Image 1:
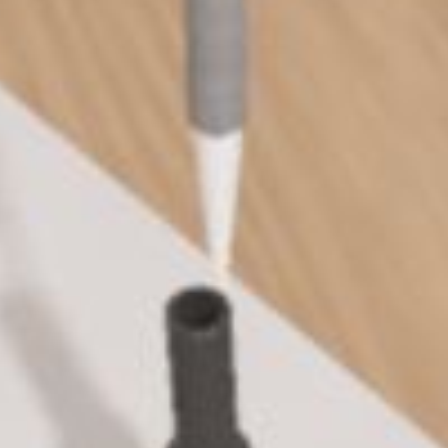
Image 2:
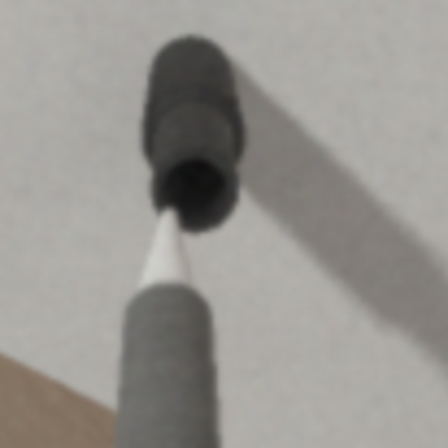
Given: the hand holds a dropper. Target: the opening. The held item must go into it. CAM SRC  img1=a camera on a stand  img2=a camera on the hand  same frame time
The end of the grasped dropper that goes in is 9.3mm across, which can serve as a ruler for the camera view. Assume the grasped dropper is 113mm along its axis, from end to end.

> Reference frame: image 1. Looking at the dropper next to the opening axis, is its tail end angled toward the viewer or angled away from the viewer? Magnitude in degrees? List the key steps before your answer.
Tip at (220, 286)
50 mm back along its center line: (216, 78)
If it were straight, that would be at (208, 96)
The difference has a component of 18.4 px away from the viewer
At about 3.81 px/mm, that's 18.4 / 3.81 = 4.8 mm
Its tail end leans asin(4.8 / 50) = 6° that way, so its tip points toward the viewer
=> away, 6°
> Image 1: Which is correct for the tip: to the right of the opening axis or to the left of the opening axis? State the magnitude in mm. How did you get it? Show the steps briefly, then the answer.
Tip at (220, 286), opening at (197, 309)
Gap along the axis ≈ 5.2 mm
Pushed straight in, it lands at (221, 304)
Its miss has a component of 23.6 px to the right
Scale that way ≈ 5.19 px/mm
Offset = 23.6 / 5.19 = 4.5 mm
=> right, 4.5 mm
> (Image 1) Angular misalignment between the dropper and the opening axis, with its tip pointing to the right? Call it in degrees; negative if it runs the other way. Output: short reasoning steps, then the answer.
Tip at (220, 286)
50 mm back along its center line: (216, 78)
If it were straight, that would be at (208, 96)
The difference has a component of 9.9 px to the right
At about 5.55 px/mm, that's 9.9 / 5.55 = 1.8 mm
Its tail end leans asin(1.8 / 50) = 2° that way, so its tip points to the left
=> -2
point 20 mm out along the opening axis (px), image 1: (192, 237)
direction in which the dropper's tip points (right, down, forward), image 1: [0.00, 0.85, 0.53]
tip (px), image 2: (169, 215)
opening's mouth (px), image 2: (195, 190)
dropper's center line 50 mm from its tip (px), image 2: (168, 353)
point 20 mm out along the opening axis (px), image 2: (196, 221)
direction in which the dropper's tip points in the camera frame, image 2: [0.00, -0.49, 0.87]
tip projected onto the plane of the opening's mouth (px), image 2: (169, 207)
